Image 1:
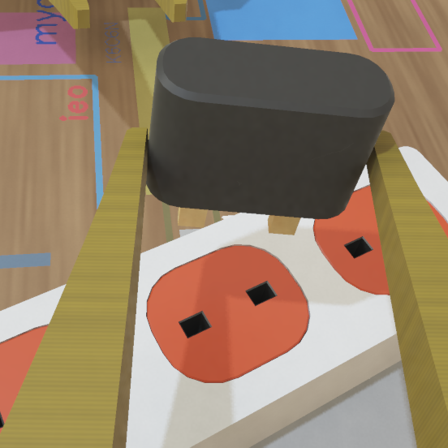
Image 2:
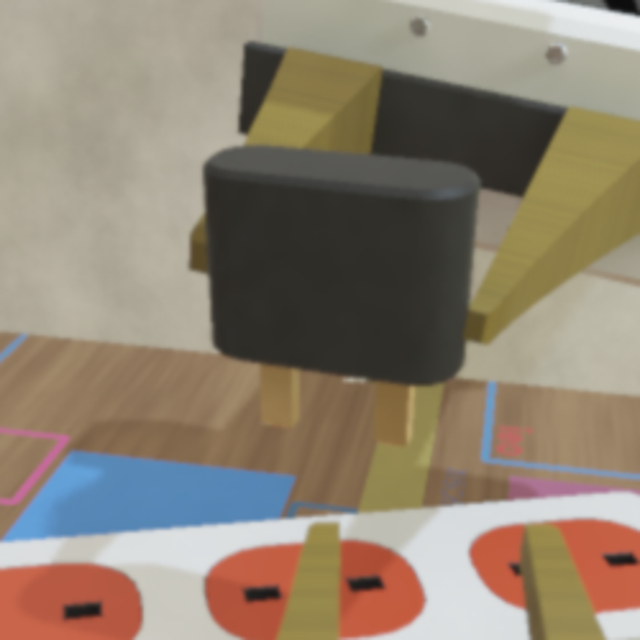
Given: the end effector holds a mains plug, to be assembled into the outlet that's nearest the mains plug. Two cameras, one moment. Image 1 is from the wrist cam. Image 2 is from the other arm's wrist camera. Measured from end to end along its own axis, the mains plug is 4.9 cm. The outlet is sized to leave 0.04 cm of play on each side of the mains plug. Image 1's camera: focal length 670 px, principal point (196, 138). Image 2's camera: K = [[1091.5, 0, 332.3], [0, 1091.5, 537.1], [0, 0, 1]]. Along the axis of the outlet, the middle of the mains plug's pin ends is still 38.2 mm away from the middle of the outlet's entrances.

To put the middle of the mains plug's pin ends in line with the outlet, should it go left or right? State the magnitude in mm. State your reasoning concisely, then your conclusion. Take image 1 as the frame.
Bottom at (235, 224), outlet at (229, 308)
Gap along the axis ≈ 38.2 mm
Pushed straight in, it lands at (216, 301)
Its miss has a component of 14.3 px left
Scale that way ≈ 3.55 px/mm
Offset = 14.3 / 3.55 = 4.0 mm
Answer: Right, 4.0 mm

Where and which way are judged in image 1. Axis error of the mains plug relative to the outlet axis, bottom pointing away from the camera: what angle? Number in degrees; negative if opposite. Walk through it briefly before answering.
If it were straight, the mains plug would be seen about 36° from end-on
It's seen about 38° from end-on
Its top leans 38 - 36 = 2° away from the camera, so its bottom points towards the camera
Answer: -2

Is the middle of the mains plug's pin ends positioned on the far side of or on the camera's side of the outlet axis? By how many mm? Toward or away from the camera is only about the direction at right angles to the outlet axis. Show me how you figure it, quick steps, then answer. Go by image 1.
Image 1: bottom at (235, 224), outlet at (229, 308)
Image 2: bottom at (335, 431), outlet at (314, 588)
Let g be the gap along the axis, d the offset away from image 1's camera, and s the offset to the right in image 1
s ≈ -4.0 mm
In image 1 it looks 19.3 mm out along the axis: 0.48 g + 0.88 d + 0.02 s = 19.3
In image 2 it looks 29.5 mm out along the axis: 0.82 g - 0.49 d + 0.3 s = 29.5
Solving: g = 38.2 mm, d = 1.2 mm
Answer: Far side, 1.2 mm

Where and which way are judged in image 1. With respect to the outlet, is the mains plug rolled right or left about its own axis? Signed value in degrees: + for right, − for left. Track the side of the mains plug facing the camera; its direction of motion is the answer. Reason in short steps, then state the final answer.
Across its bottom, its midline runs from (177, 220) to (293, 229)
Matched to the outlet, that would run from (184, 245) to (283, 206)
So it's rolled about 30° left
Answer: -30
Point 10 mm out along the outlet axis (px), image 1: (234, 290)
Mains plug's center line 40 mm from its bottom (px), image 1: (268, 105)
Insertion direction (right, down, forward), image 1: [-0.10, 0.66, 0.74]
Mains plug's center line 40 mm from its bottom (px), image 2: (338, 220)
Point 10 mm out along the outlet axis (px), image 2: (316, 548)
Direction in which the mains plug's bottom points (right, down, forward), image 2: [-0.01, 0.83, 0.56]
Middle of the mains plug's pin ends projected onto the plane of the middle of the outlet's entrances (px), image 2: (328, 597)
